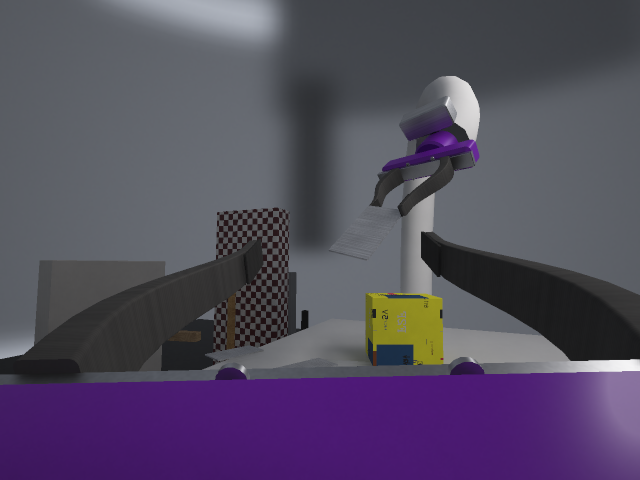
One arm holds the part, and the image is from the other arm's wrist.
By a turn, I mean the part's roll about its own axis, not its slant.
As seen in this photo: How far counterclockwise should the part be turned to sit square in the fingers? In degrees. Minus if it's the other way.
+16
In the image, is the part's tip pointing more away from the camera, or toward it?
toward
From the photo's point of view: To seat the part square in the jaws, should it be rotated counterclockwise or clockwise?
counterclockwise
